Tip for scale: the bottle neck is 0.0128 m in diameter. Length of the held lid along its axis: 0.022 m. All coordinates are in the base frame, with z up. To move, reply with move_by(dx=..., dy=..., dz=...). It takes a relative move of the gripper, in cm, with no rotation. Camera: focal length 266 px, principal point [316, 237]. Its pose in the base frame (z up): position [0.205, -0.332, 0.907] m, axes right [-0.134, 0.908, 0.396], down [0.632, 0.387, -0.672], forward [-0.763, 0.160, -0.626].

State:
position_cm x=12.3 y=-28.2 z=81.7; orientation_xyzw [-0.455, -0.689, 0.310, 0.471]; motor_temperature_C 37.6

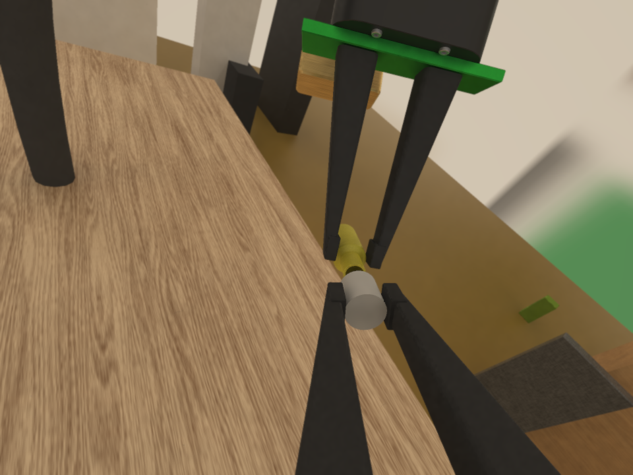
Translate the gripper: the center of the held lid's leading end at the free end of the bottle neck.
move_by(dx=-1.3, dy=0.1, dz=-0.5)

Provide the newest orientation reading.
[-0.455, -0.689, 0.310, 0.471]
